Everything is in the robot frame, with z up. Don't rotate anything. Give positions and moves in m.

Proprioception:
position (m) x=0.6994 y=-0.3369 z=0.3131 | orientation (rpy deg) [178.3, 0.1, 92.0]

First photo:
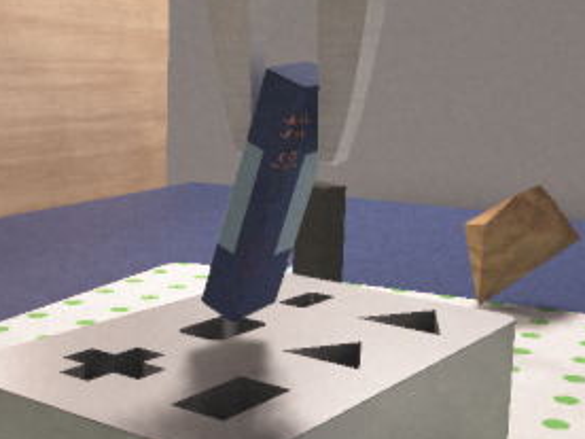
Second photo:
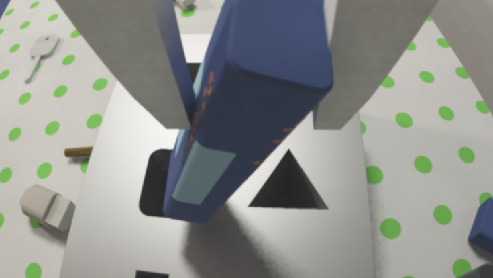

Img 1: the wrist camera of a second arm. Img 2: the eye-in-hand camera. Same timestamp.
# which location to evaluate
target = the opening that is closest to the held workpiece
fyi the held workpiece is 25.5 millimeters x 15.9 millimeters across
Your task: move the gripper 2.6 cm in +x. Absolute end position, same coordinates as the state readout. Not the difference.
x=0.7254 y=-0.3369 z=0.3131
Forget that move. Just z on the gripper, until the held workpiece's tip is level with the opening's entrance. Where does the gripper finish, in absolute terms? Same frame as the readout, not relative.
x=0.6994 y=-0.3369 z=0.3001
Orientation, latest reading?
[178.3, 0.1, 92.0]
